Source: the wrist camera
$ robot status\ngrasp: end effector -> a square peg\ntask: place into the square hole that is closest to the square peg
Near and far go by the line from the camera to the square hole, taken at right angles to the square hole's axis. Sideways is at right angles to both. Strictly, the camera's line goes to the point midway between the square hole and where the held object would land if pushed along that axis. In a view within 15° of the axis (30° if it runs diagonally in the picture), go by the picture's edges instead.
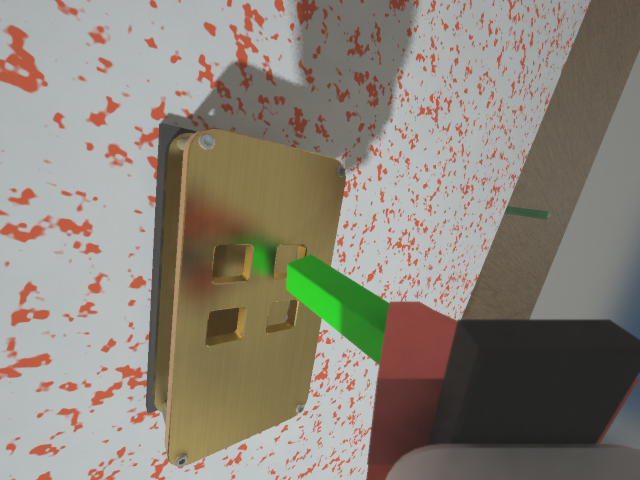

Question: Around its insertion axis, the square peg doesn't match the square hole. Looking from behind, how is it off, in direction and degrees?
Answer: Counter-clockwise by 14.2°
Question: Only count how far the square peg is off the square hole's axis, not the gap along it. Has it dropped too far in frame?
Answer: Yes
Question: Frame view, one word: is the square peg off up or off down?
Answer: down
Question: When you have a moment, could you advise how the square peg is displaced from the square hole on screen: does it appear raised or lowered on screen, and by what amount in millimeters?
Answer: Lowered, 2.1 mm
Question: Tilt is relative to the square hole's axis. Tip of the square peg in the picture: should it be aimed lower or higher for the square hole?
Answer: lower
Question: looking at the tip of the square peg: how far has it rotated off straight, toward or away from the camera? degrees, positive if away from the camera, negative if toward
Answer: -10.7°
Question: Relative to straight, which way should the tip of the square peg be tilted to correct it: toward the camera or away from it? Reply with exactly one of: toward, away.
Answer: away
